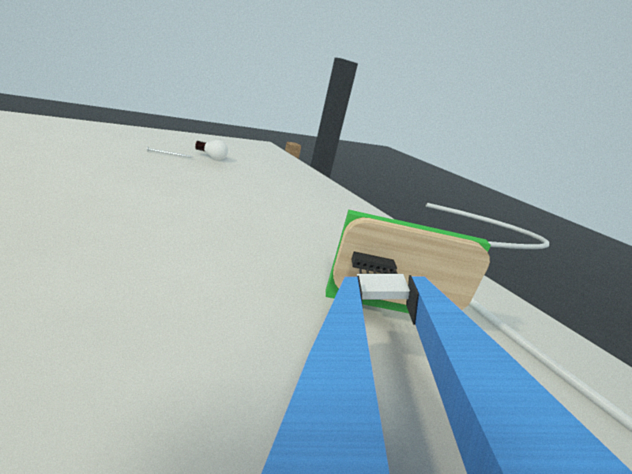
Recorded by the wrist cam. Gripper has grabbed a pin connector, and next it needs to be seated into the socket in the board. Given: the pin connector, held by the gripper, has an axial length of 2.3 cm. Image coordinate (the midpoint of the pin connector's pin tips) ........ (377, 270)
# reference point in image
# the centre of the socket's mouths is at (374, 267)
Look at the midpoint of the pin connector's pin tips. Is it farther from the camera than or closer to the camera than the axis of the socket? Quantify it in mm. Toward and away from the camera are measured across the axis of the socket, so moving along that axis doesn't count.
Closer, 0.8 mm

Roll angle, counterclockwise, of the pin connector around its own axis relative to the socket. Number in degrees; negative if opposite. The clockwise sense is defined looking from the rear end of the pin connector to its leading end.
+14

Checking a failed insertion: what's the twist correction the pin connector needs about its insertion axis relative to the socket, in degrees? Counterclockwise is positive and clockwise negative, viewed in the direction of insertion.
-14°
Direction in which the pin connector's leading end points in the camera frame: [0.03, -0.41, 0.91]
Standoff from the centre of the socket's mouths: 4.5 mm
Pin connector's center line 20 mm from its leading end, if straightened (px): (384, 292)
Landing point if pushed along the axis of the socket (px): (376, 265)
